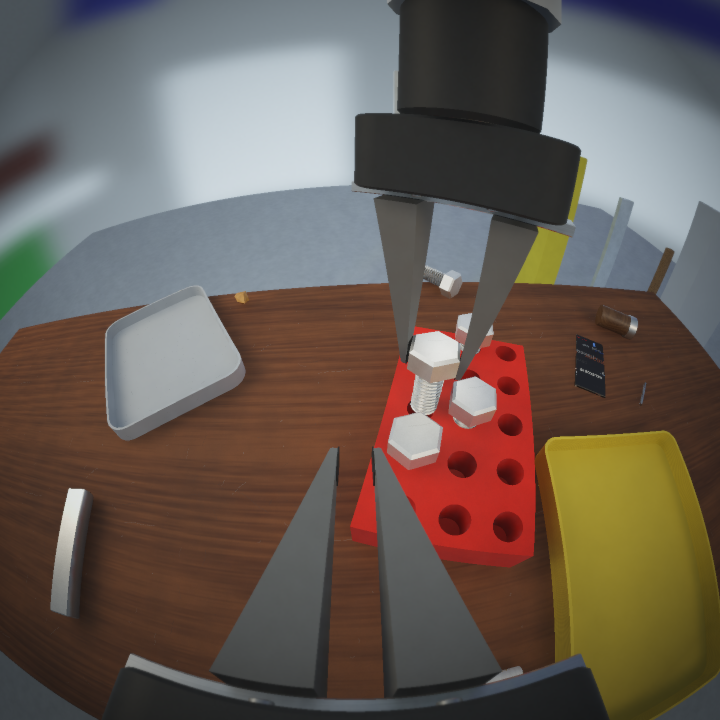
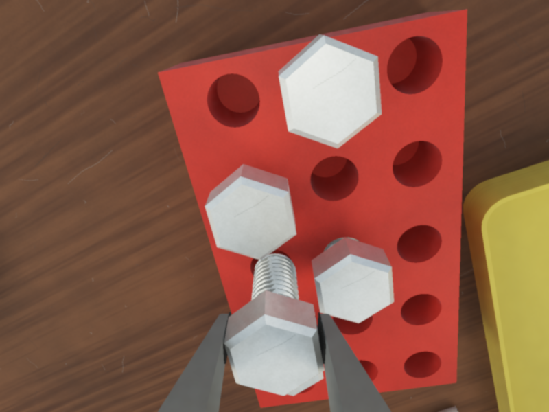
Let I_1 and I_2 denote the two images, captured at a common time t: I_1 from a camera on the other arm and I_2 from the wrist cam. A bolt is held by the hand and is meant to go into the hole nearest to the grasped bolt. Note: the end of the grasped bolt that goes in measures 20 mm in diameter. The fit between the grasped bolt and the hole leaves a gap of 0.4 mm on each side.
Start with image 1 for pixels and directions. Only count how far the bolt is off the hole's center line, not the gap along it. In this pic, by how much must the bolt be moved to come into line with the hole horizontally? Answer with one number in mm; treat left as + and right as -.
+2 mm
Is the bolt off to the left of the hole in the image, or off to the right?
It's off to the right.
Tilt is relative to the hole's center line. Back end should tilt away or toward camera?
toward
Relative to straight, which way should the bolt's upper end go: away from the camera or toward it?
Its upper end should go toward the camera.
